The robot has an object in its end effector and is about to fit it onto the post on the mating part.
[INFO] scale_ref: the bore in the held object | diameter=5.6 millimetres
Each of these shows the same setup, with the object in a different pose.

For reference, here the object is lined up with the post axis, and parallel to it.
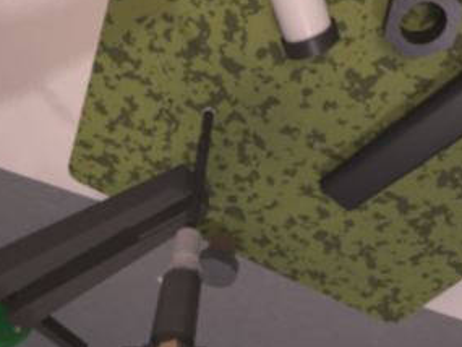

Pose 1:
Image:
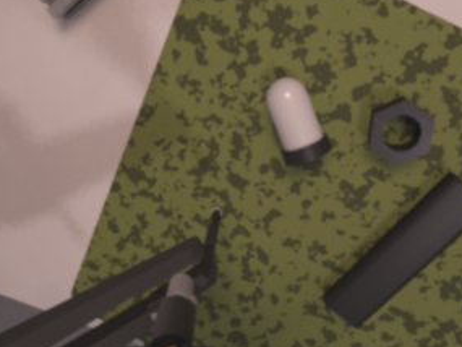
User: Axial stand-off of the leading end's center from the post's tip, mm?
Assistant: 4.8 mm

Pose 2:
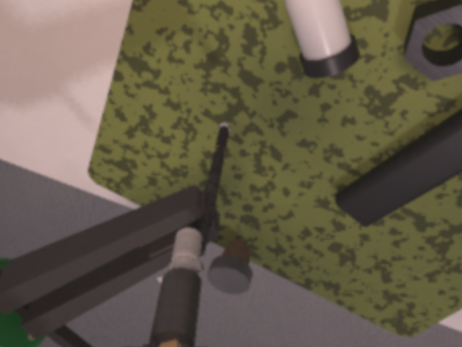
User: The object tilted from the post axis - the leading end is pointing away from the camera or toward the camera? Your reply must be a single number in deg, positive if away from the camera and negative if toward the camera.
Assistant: 2
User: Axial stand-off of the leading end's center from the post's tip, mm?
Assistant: 1.3 mm

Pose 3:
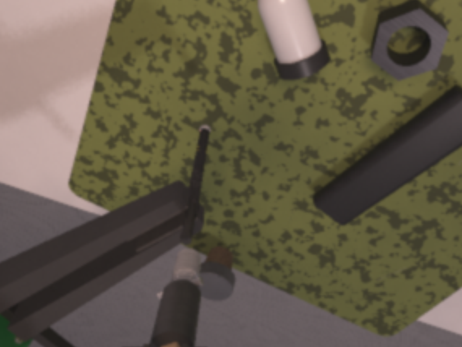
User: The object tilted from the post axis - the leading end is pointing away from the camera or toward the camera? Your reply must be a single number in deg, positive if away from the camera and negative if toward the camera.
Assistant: 9
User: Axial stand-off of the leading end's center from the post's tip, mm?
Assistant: 11.6 mm

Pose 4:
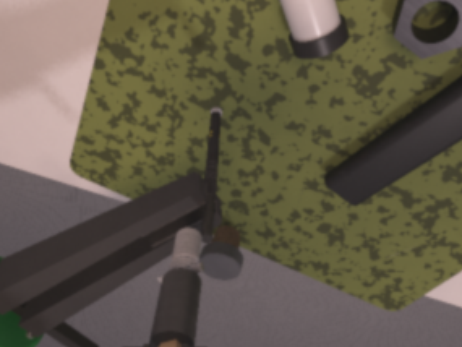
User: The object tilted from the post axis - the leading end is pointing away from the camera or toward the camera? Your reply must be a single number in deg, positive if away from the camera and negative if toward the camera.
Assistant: 3
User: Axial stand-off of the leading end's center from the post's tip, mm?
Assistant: 2.6 mm

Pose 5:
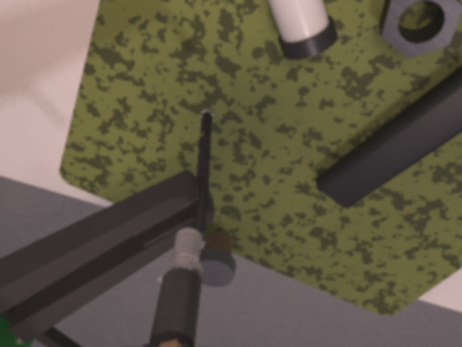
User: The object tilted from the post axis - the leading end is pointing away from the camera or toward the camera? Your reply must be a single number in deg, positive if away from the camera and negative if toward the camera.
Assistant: 1
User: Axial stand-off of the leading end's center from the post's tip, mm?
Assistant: 2.6 mm
